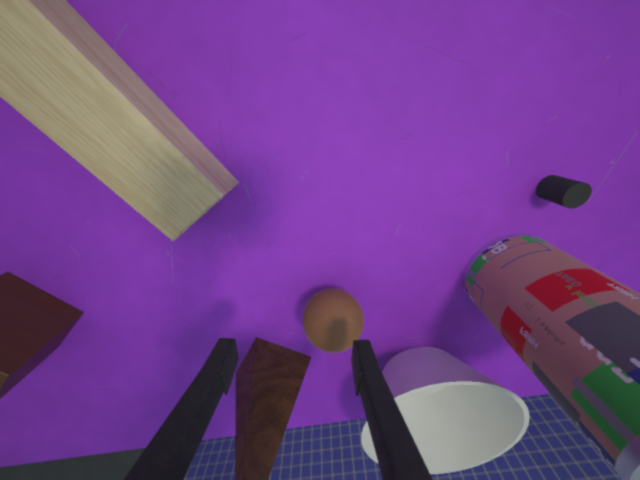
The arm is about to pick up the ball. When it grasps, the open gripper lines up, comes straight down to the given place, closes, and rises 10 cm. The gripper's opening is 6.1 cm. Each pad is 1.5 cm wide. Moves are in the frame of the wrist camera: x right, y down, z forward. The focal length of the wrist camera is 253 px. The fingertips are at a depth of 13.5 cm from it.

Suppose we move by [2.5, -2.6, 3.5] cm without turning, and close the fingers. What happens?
The fingers miss it, and close on air.

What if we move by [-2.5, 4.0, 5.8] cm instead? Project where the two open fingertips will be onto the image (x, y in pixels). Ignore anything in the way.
[230, 368] and [310, 369]

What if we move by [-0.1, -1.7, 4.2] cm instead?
[255, 298] and [343, 299]
